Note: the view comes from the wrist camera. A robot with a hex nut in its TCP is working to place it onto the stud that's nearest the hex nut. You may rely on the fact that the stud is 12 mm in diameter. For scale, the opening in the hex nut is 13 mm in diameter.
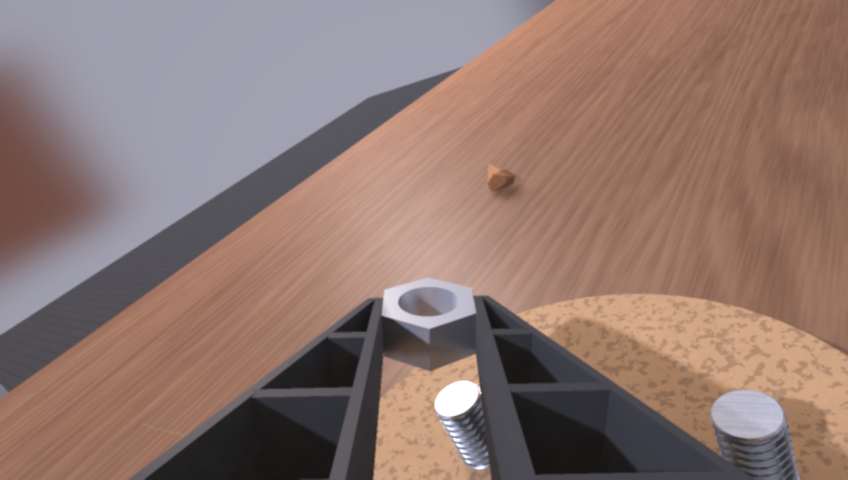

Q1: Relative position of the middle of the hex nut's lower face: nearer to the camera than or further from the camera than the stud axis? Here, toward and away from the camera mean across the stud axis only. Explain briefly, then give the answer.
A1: Bottom at (429, 341), stud at (456, 398)
Gap along the axis ≈ 19.1 mm
Pushed straight on, it lands at (461, 404)
Its miss has a component of 8.1 px nearer to the camera
Scale that way ≈ 2.79 px/mm
Offset = 8.1 / 2.79 = 2.9 mm
Final answer: Nearer
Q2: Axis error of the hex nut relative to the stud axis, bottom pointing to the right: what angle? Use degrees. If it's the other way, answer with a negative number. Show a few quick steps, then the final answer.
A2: Bottom at (429, 341)
10 mm back along its center line: (428, 301)
If it were straight, that would be at (410, 306)
The difference has a component of 17.8 px to the right
At about 4.72 px/mm, that's 17.8 / 4.72 = 3.8 mm
Its top leans asin(3.8 / 10) = 22° that way, so its bottom points to the left
Final answer: -22
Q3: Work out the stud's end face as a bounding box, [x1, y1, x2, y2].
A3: [434, 380, 478, 416]
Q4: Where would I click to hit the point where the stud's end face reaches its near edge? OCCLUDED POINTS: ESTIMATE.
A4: (463, 412)
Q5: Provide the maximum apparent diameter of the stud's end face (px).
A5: 48 px
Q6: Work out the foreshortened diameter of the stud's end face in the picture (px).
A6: 31 px
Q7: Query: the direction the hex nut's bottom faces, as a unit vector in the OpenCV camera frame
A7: [0.02, 0.92, 0.38]
